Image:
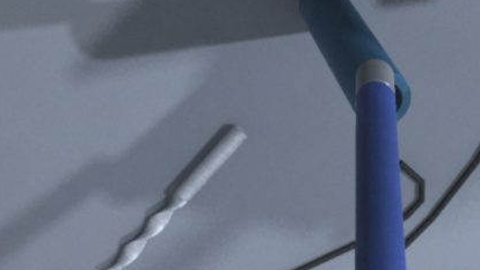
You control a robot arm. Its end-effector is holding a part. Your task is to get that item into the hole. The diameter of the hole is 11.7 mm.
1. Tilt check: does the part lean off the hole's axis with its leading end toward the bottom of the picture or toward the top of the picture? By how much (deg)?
up, 1.1°
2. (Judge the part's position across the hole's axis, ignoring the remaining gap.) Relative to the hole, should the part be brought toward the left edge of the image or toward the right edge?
It should be brought toward the right edge.
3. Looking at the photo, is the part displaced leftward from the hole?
Yes
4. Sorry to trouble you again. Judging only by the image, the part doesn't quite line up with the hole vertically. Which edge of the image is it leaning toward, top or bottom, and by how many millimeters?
Top, 9 mm
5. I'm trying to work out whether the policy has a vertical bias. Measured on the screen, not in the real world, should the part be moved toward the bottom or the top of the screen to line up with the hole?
Bottom
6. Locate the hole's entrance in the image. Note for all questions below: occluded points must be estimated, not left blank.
[382, 101]
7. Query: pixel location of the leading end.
[374, 75]
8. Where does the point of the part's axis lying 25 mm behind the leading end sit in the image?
[376, 118]
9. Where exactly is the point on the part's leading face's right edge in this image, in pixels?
[389, 75]
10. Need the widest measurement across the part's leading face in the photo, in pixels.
30 px
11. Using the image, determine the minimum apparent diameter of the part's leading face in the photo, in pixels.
28 px
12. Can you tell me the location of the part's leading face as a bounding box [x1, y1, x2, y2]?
[359, 60, 389, 89]
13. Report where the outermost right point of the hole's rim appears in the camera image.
[402, 98]
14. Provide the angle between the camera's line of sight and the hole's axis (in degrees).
29.7°
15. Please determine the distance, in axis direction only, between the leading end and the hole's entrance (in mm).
1 mm
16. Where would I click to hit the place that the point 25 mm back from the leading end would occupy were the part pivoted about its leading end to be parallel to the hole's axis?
[400, 114]
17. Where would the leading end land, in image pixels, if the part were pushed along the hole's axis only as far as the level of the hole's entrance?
[373, 73]
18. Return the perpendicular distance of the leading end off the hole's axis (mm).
9 mm
